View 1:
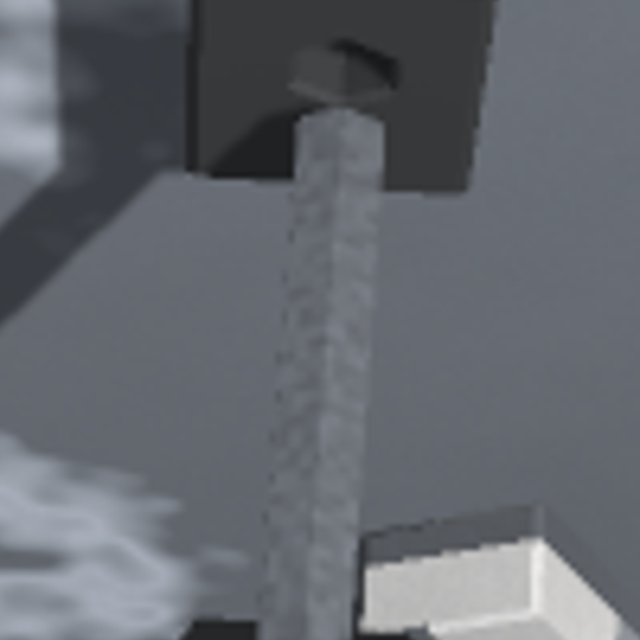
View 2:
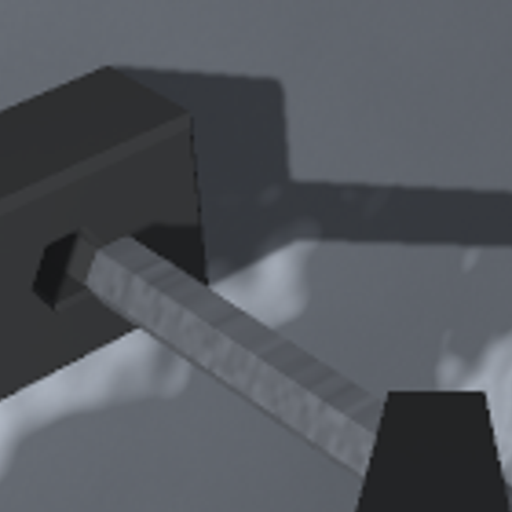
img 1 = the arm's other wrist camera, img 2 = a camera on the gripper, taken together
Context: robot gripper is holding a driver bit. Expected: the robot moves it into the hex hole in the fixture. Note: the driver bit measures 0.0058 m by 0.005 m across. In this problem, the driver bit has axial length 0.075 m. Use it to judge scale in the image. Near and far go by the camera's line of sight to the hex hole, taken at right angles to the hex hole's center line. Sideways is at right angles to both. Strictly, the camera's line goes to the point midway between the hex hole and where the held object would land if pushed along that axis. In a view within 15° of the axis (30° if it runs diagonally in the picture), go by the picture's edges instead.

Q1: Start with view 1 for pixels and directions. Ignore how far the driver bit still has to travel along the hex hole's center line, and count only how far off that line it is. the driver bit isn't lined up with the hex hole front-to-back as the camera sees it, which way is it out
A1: back, away from the camera

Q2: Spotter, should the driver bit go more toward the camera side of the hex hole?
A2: Yes
